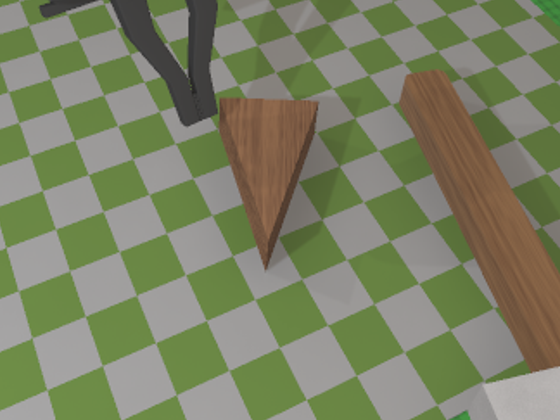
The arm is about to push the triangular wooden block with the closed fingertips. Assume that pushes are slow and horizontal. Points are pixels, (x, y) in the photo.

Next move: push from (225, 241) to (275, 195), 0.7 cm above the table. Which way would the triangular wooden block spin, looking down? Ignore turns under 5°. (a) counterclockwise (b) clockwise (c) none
a
